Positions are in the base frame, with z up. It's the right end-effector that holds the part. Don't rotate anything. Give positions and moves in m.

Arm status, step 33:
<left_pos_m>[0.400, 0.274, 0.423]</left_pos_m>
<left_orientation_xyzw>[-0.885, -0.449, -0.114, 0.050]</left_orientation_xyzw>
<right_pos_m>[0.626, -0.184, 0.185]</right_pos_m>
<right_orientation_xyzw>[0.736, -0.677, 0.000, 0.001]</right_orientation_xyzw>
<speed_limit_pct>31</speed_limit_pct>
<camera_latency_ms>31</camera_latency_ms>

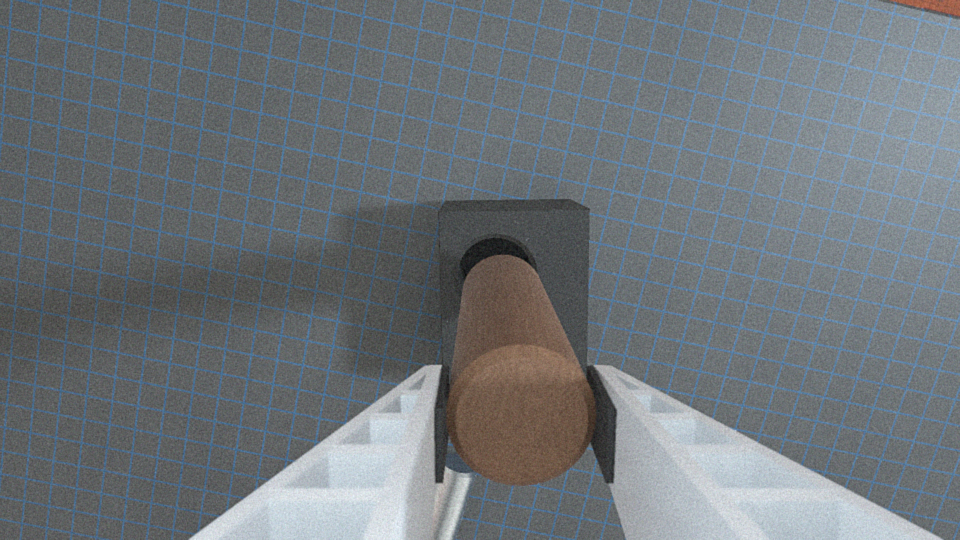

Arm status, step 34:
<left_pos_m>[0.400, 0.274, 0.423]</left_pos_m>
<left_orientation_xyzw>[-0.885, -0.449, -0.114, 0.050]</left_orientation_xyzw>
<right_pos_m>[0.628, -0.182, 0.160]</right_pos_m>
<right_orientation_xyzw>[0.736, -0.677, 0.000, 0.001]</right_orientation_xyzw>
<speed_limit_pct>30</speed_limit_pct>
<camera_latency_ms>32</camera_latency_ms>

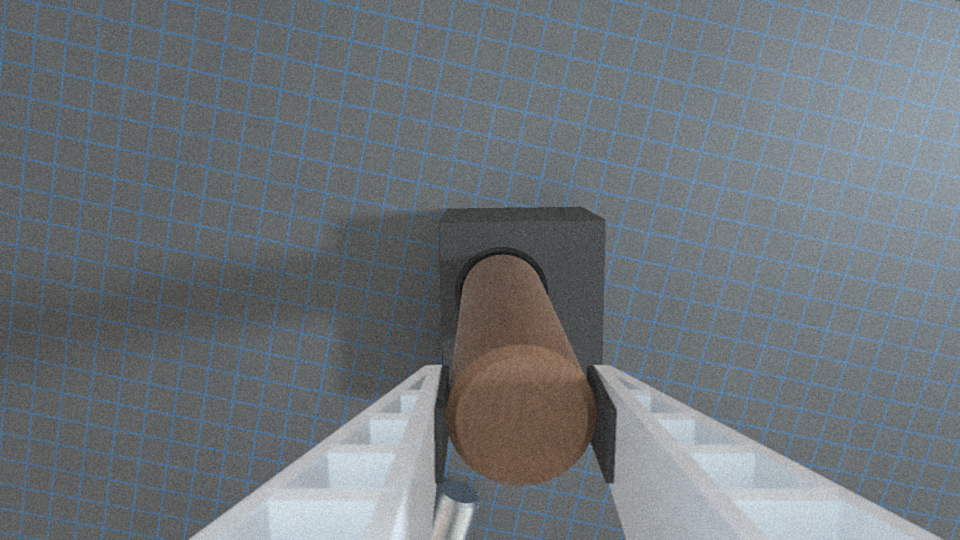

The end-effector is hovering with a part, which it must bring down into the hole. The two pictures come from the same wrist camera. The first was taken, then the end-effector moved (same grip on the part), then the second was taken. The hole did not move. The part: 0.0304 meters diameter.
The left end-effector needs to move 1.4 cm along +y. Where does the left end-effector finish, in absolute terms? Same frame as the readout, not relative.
[0.400, 0.288, 0.423]
